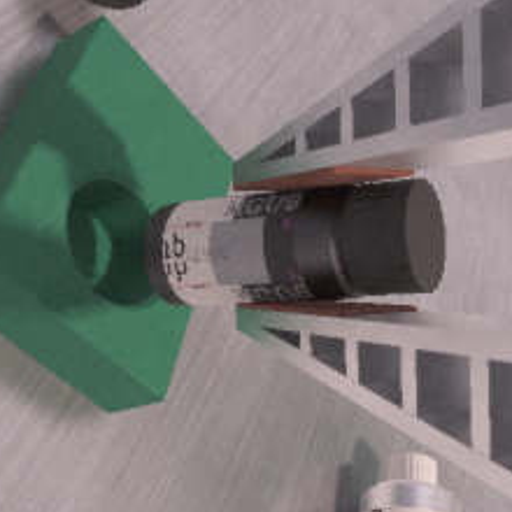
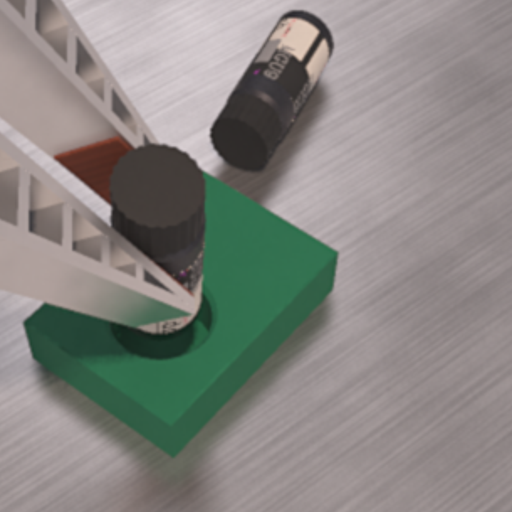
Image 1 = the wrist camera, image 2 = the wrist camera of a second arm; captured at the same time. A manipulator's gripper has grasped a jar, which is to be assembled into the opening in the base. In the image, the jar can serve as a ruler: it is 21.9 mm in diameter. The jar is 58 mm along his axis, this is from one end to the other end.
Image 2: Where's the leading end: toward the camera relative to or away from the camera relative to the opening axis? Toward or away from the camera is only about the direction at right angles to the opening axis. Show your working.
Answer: Image 2: leading end at [159, 306], opening at [160, 313]
Image 1: leading end at [169, 255], opening at [122, 239]
Let g be the gap along the axis, d the offset away from image 2's camera, and s the offset to the right in image 2
s ≈ -0.2 mm
In image 2 it looks 1.9 mm out along the axis: 0.61 g + 0.79 d = 1.9
In image 1 it looks 6.7 mm across the axis (down is positive): -0.98 d + 0.18 s = 6.7
Solving: g = 12.0 mm, d = -6.9 mm
=> Toward
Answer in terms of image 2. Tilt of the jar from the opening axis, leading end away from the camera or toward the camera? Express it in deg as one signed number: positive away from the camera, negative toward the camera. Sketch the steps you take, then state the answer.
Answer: If it were straight, the jar would be seen about 38° from end-on
It's seen about 26° from end-on
Its tail end leans 38 - 26 = 12° toward the camera, so its leading end points away from the camera
=> 12
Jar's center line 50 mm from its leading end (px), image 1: [385, 238]
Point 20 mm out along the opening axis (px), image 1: [189, 213]
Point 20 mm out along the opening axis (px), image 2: [156, 266]
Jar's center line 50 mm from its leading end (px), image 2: [158, 205]
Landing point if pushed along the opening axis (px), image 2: [161, 333]
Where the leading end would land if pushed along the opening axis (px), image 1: [129, 269]
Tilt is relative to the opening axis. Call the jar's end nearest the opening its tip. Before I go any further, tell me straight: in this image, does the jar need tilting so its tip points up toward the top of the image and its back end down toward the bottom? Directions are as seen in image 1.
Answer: No
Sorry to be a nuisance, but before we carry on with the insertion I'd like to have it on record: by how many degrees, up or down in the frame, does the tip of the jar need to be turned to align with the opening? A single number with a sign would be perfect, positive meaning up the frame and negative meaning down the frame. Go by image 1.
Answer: -12°
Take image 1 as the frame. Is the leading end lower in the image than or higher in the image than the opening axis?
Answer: Lower
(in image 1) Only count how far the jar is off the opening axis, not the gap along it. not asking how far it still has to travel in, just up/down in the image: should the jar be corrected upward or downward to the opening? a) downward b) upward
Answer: b
